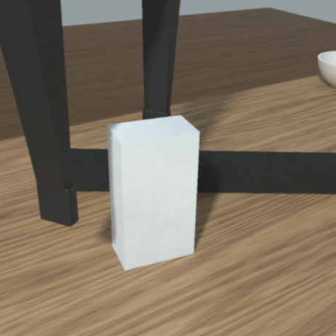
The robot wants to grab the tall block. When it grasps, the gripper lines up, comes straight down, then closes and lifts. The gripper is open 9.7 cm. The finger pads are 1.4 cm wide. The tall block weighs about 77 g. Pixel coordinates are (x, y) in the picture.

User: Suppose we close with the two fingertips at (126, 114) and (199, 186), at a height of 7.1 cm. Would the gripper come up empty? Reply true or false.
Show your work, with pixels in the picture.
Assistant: Way in: clear.
The fingers overlap it by 0.9 cm from their tips.
Width at the pads: 2.5 cm
Once gripped, the pads press on it head-on.
Weight: about 77 g
Center of mass: (152, 192), 0.2 cm horizontally from the middle of where it's gripped
The pads can hold that.
Answer: false
